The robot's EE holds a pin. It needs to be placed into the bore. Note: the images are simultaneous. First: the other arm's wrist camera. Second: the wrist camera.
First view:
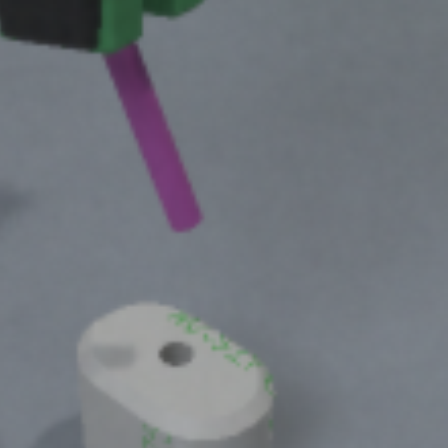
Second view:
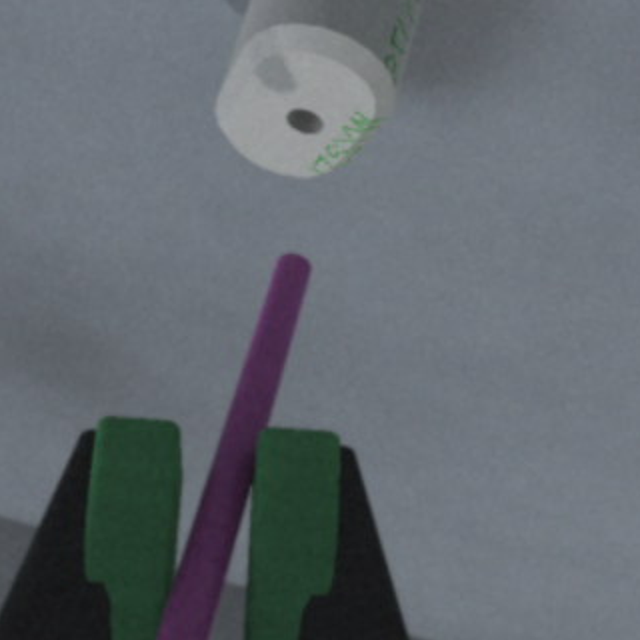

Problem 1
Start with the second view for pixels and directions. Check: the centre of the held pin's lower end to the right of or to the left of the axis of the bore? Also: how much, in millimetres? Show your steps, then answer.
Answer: Tip at (294, 266), bore at (304, 121)
Gap along the axis ≈ 18.6 mm
Pushed straight in, it lands at (334, 129)
Its miss has a component of 29.9 px to the right
Scale that way ≈ 8.45 px/mm
Offset = 29.9 / 8.45 = 3.5 mm
Answer: 3.5 mm right
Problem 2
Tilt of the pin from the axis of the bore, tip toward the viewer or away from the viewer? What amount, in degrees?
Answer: 22° away
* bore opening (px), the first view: (176, 354)
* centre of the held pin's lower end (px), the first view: (187, 224)
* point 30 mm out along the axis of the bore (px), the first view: (173, 162)
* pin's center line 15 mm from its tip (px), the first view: (144, 113)
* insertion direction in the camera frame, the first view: [0.00, 0.68, 0.73]
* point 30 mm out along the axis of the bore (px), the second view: (236, 348)
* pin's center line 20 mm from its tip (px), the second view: (255, 394)
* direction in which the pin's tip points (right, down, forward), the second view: [0.20, -0.76, 0.62]
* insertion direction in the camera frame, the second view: [0.26, -0.92, 0.28]
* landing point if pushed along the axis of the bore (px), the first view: (188, 337)
